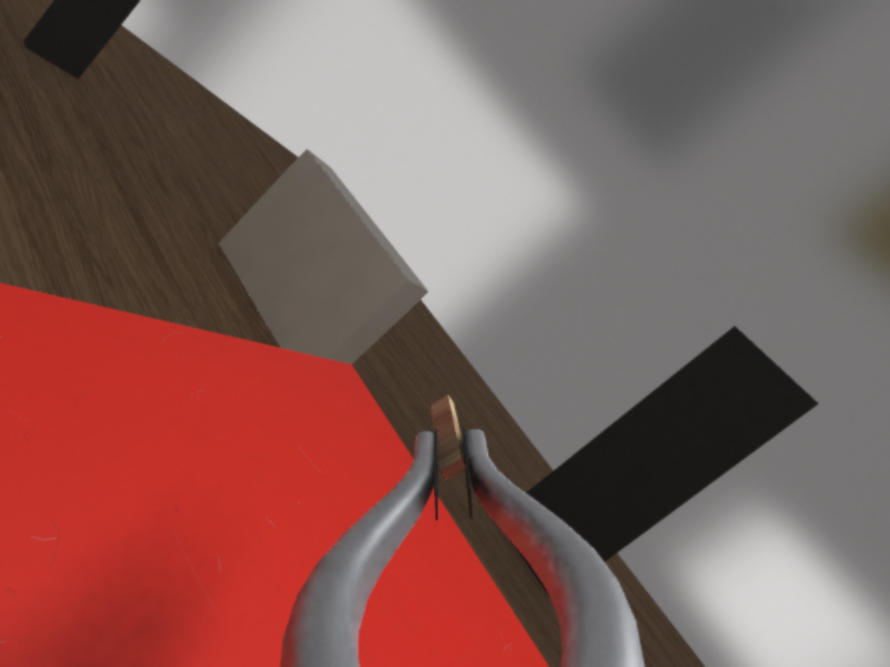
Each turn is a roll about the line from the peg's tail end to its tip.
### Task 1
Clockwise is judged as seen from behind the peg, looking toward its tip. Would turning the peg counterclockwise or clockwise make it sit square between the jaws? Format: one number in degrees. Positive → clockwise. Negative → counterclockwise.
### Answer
29
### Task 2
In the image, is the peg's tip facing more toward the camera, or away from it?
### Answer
Away
